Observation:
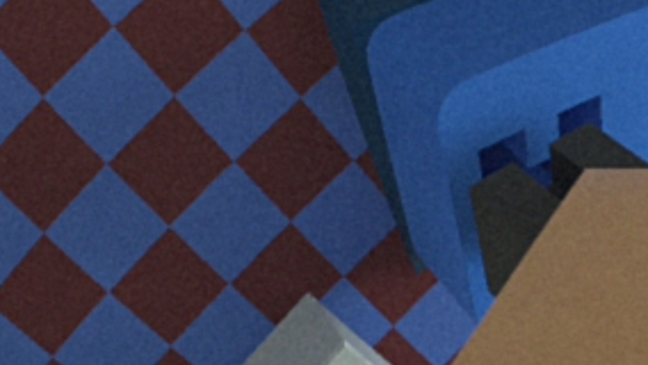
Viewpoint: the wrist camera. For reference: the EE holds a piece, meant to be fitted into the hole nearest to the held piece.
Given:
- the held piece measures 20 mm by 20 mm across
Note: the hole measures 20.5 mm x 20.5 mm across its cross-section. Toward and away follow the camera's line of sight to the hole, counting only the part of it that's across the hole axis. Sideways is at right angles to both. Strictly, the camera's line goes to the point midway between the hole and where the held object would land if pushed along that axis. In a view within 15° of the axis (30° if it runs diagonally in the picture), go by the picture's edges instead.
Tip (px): [533, 205]
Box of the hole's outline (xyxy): [479, 94, 604, 256]
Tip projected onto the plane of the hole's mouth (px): [517, 190]
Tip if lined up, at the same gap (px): [563, 192]

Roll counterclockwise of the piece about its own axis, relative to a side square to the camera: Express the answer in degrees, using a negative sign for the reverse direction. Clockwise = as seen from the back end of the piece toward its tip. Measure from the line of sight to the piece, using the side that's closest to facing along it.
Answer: -30.6

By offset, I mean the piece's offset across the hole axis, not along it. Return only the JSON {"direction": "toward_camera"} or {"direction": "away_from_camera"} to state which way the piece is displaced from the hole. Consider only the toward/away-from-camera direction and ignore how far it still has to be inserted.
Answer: {"direction": "toward_camera"}

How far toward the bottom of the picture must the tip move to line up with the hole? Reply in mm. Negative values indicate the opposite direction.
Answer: -4

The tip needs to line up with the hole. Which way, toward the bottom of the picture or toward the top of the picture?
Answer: Up

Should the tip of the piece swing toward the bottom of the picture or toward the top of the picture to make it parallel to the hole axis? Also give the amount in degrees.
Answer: Up, 2.9°

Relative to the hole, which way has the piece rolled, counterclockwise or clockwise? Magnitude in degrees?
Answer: 0.0°
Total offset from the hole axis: 5 mm
